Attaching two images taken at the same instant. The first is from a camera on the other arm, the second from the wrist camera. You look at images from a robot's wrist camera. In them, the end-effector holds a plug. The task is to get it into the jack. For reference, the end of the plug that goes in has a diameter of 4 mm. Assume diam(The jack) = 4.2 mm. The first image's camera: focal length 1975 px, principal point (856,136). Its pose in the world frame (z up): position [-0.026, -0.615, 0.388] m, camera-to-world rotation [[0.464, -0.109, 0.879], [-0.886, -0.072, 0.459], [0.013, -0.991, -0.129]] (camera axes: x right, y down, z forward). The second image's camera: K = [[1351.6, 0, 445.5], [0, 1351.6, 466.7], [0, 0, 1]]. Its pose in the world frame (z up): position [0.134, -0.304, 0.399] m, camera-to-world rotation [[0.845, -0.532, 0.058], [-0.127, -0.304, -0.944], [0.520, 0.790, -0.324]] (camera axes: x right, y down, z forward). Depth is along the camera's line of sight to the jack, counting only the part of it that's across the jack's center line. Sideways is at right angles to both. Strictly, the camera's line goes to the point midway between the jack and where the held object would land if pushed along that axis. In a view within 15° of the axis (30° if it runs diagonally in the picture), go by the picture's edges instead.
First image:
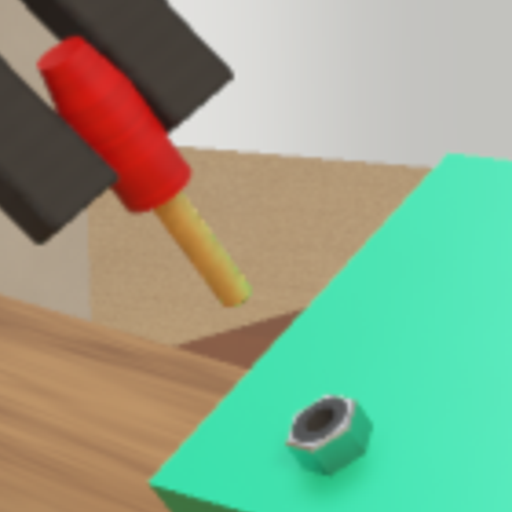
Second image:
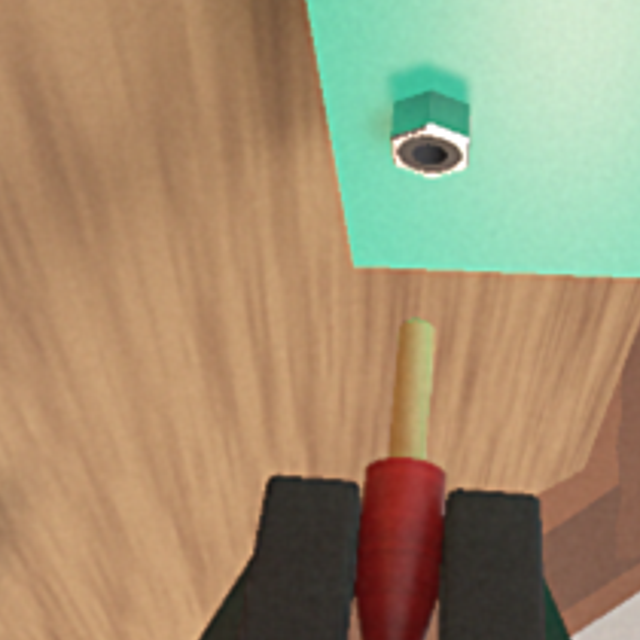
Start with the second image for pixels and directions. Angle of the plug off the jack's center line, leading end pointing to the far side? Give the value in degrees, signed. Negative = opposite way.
3

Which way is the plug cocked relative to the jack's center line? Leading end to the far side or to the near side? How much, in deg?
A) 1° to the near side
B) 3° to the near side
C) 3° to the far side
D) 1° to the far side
C
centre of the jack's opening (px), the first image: (319,420)
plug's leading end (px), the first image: (239,299)
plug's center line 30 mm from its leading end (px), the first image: (100,109)
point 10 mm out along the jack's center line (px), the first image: (282,366)
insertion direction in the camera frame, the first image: [0.31, 0.76, 0.57]
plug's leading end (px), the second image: (417,325)
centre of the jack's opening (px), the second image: (429,154)
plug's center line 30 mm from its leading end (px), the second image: (397,582)
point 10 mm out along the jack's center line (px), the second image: (424,229)
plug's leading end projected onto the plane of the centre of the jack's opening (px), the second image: (430,157)
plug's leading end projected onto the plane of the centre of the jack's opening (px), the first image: (323,420)
